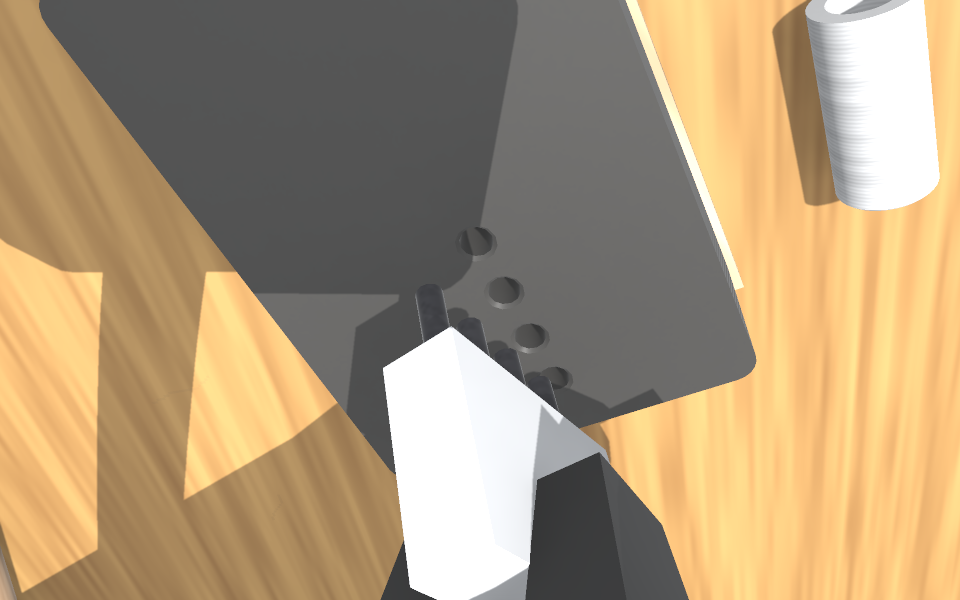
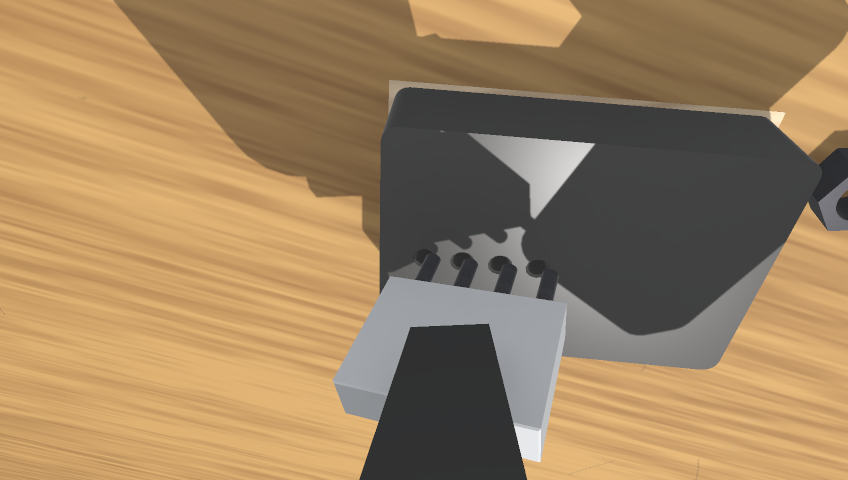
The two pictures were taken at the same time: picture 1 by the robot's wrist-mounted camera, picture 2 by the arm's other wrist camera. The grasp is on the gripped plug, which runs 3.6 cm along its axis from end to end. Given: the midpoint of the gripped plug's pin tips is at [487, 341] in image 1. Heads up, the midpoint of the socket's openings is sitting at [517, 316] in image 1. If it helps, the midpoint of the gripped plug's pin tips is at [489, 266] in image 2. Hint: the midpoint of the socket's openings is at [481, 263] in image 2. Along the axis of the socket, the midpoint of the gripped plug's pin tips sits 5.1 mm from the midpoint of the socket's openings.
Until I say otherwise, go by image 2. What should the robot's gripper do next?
Tilt the gripped plug's rear end 15° right and 5° closer to the camera, pivoting on its leading end. Turn it 10° clockwise, as seen from its rear end. Shift the gripped plug 2 mm left and 3 mm farther from the camera. Then slide it straight in.
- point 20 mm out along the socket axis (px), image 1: [515, 426]
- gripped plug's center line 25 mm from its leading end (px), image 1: [529, 520]
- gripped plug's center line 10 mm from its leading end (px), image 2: [476, 302]
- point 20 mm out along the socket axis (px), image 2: [481, 331]
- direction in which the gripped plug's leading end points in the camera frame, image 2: [0.33, -0.63, 0.70]
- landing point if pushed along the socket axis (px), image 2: [489, 251]
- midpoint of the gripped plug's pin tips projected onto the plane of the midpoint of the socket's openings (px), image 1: [489, 316]
